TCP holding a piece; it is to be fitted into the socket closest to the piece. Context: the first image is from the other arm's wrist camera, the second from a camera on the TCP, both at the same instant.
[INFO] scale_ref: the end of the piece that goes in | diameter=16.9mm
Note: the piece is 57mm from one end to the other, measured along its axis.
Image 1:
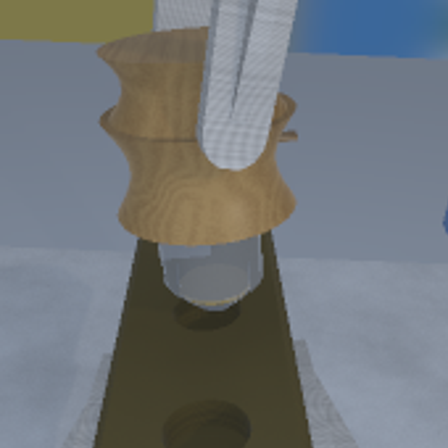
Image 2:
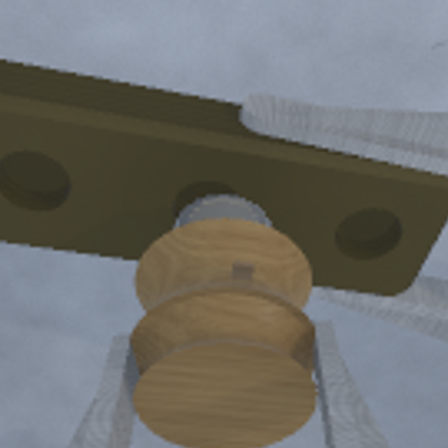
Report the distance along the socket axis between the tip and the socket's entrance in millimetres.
3.8 mm
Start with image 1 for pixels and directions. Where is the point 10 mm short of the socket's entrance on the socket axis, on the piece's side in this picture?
(203, 276)
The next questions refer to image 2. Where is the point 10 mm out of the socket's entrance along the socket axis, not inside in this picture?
(208, 236)
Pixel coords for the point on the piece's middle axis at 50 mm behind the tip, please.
(225, 373)
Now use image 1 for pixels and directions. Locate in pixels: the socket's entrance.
(207, 310)
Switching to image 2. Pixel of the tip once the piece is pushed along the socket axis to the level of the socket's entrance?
(222, 203)
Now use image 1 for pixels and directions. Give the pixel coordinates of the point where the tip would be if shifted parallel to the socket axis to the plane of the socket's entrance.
(217, 316)
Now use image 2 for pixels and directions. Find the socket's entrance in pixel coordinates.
(208, 209)
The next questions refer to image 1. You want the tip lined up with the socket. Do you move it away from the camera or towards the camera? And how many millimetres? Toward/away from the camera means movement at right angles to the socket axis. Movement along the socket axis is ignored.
Away, 3.1 mm
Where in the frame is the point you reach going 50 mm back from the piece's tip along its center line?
(195, 84)
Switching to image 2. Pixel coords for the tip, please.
(222, 213)
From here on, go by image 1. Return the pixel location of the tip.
(216, 303)
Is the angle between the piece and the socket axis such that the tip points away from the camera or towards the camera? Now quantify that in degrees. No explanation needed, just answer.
0°
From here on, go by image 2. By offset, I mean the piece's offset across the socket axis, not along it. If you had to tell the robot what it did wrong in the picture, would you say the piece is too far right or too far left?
I'd say it's too far right.
